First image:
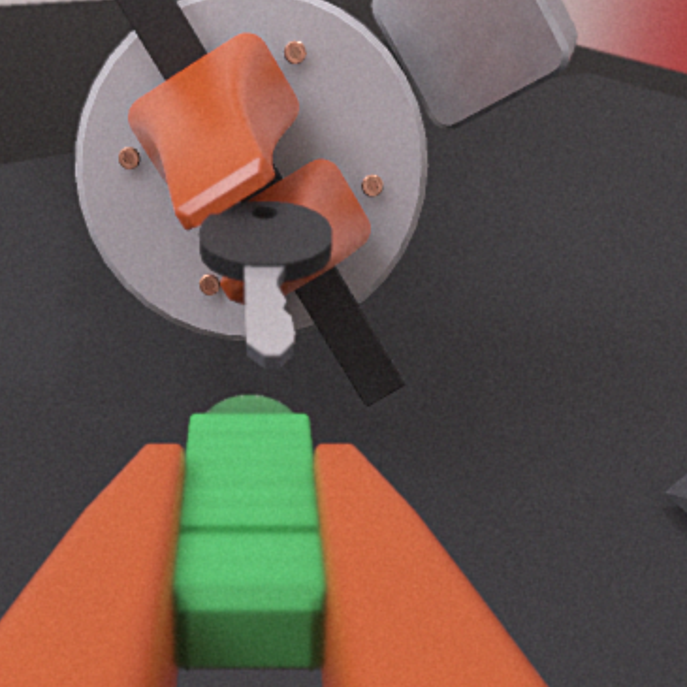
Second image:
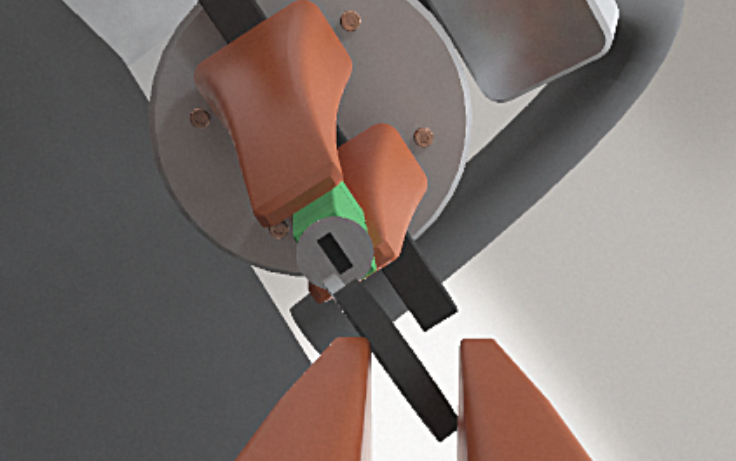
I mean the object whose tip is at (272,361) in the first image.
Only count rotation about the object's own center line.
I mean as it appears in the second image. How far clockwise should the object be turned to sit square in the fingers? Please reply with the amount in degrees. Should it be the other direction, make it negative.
+33

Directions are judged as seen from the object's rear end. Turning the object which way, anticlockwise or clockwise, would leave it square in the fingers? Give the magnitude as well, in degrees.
33° clockwise

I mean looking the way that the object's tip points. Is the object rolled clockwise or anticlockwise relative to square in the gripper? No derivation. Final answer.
anticlockwise
